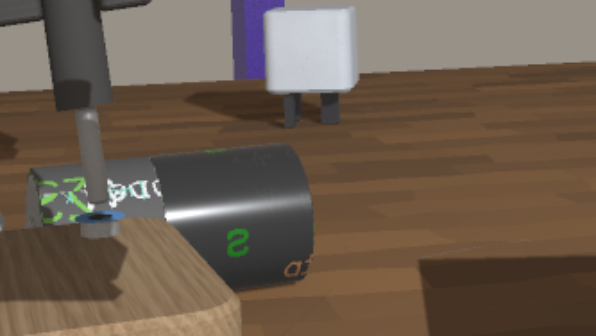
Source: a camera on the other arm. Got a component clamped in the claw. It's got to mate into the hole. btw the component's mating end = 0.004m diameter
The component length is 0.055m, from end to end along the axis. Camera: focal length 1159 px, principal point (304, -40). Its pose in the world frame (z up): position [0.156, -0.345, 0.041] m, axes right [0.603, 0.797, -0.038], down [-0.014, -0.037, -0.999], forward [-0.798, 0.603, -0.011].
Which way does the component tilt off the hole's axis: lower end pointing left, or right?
right
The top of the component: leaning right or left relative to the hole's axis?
left
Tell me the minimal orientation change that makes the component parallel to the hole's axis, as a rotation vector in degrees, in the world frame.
[-3, 7, 0]
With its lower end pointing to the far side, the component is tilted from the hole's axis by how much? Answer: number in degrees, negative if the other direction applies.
-5
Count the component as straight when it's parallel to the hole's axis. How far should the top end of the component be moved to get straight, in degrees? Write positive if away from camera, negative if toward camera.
-5°
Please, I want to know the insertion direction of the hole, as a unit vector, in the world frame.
[0.00, 0.00, -1.00]
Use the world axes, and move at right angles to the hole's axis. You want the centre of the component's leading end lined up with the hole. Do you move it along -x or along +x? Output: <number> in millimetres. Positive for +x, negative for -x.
0
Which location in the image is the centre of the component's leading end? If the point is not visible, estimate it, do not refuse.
(99, 203)
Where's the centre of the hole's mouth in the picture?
(99, 217)
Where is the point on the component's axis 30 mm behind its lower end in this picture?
(75, 42)
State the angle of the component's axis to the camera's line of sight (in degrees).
83°
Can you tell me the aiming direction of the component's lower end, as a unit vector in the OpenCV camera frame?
[0.15, 0.99, -0.06]
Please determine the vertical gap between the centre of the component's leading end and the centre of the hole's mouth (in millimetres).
3 mm
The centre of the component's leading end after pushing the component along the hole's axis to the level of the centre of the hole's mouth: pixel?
(99, 217)
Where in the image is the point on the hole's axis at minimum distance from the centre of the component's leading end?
(99, 203)
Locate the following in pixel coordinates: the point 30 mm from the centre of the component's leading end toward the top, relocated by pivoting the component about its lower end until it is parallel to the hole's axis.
(92, 41)
